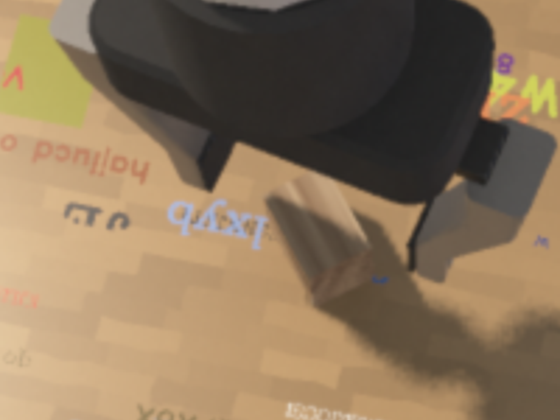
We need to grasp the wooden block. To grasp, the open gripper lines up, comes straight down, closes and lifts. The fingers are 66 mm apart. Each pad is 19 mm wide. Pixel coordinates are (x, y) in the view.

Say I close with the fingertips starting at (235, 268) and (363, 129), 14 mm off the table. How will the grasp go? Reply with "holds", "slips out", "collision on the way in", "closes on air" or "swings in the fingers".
holds
